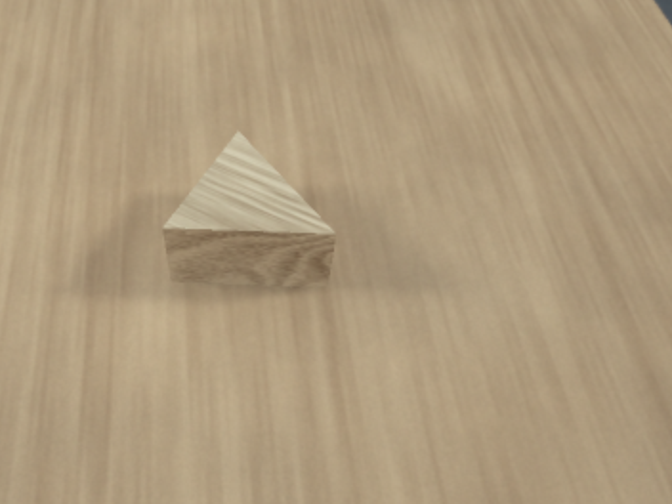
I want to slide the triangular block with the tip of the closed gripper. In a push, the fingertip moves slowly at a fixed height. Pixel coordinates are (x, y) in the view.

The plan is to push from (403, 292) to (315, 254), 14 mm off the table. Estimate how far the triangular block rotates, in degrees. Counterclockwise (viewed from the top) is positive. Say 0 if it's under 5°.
0

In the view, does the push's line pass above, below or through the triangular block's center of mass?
Through it

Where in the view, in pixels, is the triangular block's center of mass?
(245, 224)
